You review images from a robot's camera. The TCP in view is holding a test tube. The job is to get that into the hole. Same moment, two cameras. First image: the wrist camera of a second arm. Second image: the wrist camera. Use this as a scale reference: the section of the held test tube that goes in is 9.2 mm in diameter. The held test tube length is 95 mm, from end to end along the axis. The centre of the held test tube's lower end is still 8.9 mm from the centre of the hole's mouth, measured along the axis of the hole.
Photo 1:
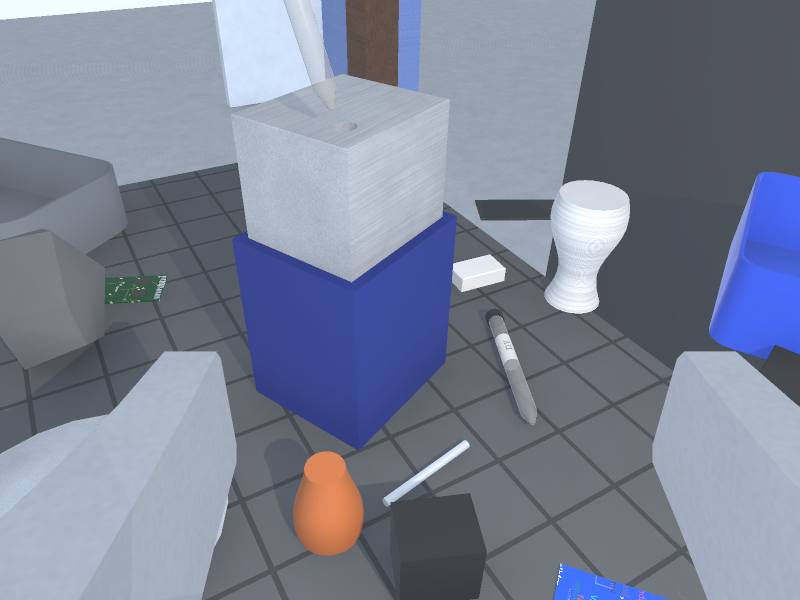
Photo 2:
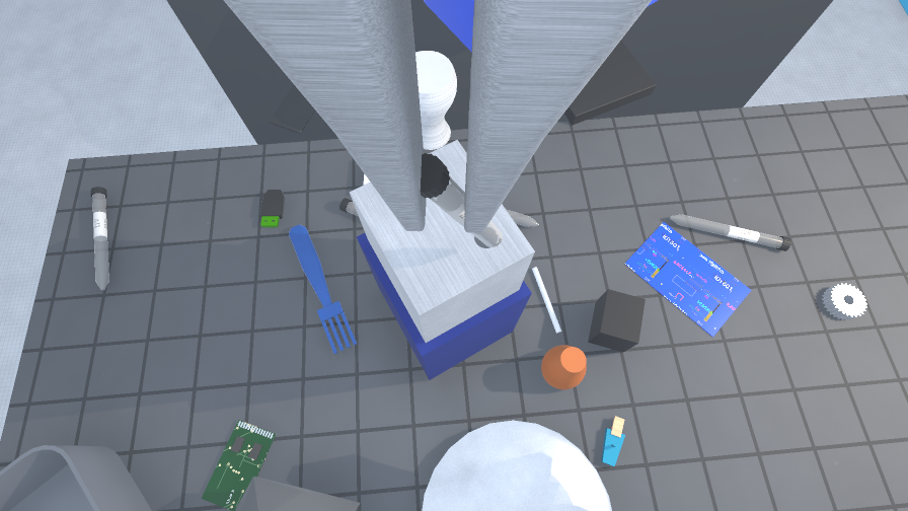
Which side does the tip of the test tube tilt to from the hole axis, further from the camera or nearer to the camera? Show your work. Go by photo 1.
If it were straight, the test tube would be seen about 71° from end-on
It's seen about 84° from end-on
Its rear end leans 84 - 71 = 13° further from the camera, so its tip points nearer to the camera
Final answer: Nearer

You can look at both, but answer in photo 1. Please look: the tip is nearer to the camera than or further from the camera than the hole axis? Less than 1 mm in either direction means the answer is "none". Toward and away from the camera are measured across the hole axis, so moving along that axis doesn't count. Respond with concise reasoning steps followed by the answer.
Photo 1: tip at (332, 109), hole at (343, 126)
Photo 2: tip at (496, 241), hole at (486, 237)
Let g be the gap along the axis, d the offset away from photo 1's camera, and s the offset to the right in photo 1
s ≈ -4.2 mm
In photo 1 it looks 6.4 mm out along the axis: 0.94 g + 0.35 d = 6.4
In photo 2 it looks 4.9 mm across the axis (right is positive): -0.99 d + 0.17 s = 4.9
Solving: g = 8.9 mm, d = -5.7 mm
Final answer: Nearer

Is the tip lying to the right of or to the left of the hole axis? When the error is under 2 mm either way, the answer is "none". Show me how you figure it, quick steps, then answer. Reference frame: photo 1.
Tip at (332, 109), hole at (343, 126)
Gap along the axis ≈ 8.9 mm
Pushed straight in, it lands at (333, 131)
Its miss has a component of 10.4 px to the left
Scale that way ≈ 2.48 px/mm
Offset = 10.4 / 2.48 = 4.2 mm
Final answer: Left
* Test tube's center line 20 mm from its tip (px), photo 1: (315, 57)
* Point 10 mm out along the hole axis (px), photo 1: (342, 101)
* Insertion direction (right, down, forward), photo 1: [-0.02, 0.81, 0.59]
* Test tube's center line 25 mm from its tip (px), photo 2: (483, 229)
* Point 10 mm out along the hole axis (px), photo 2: (487, 228)
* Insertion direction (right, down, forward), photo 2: [0.01, 0.38, 0.93]
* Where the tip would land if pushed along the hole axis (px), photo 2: (494, 248)
